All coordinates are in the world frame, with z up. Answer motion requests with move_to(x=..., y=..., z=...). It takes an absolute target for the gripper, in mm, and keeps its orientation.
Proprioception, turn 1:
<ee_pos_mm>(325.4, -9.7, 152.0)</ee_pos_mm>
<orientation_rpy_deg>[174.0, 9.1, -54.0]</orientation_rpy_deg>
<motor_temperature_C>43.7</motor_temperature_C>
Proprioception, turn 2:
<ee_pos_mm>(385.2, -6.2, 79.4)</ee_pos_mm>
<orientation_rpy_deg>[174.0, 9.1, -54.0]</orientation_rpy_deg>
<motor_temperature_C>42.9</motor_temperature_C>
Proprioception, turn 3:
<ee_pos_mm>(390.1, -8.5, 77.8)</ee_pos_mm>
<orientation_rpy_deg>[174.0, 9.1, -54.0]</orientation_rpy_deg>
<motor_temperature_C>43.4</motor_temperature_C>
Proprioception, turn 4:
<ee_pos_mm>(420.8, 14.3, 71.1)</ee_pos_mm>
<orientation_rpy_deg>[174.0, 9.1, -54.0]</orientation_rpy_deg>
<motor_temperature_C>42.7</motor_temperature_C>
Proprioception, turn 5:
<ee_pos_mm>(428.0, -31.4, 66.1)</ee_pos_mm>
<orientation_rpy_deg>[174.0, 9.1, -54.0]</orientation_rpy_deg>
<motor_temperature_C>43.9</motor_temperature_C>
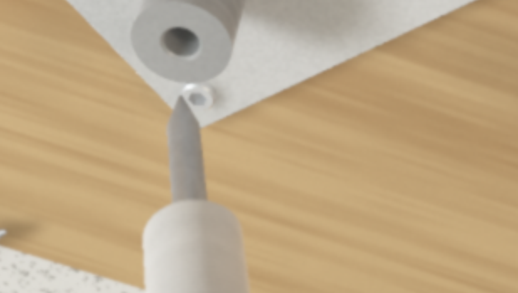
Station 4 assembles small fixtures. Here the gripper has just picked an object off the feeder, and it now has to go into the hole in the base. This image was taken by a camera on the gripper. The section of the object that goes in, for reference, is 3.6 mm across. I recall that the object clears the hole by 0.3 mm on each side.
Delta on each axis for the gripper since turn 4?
(7.2, -45.7, -5.0)

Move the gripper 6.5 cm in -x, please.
move_to(x=363.0, y=-31.4, z=66.1)

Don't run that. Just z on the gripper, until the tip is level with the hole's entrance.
move_to(x=428.0, y=-31.4, z=59.7)
